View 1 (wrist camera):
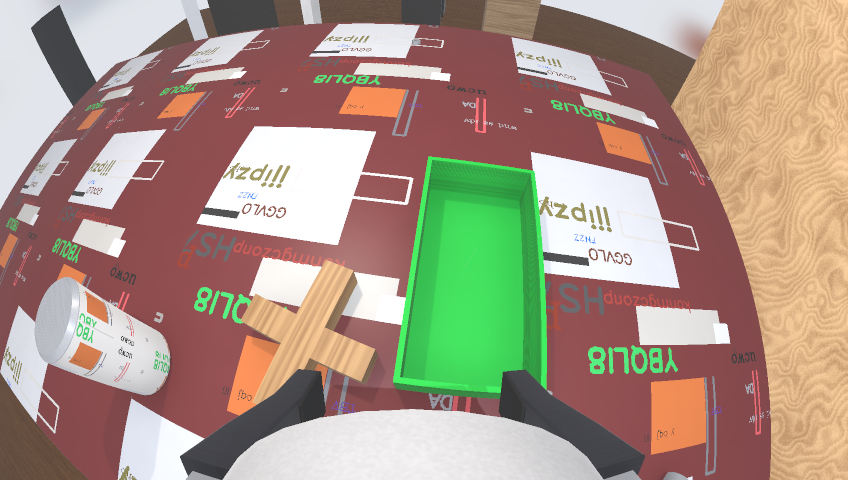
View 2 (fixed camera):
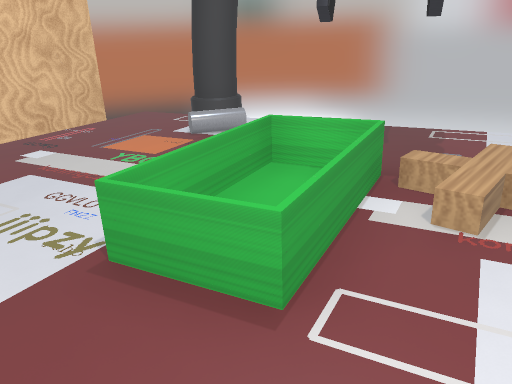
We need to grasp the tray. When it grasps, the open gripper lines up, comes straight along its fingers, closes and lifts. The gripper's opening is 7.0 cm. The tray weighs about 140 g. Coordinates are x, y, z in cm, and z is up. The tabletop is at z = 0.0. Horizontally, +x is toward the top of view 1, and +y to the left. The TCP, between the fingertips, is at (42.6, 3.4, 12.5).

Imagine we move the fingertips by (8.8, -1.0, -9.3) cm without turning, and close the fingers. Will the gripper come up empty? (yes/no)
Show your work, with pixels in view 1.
Open fingertips: (379, 285) and (472, 285)
Their height above the table: 3.2 cm
Way in: clear.
The fingers overlap it by 2.1 cm from their tips.
Width at the pads: 0.5 cm
Once gripped, the pads press on it head-on.
Weight: about 140 g
Center of mass: (473, 273)
The pads can hold that.
Answer: no

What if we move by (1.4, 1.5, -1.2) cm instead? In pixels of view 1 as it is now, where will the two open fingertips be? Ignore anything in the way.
(300, 361) and (458, 365)

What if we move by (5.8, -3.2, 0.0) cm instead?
(406, 264) and (553, 263)
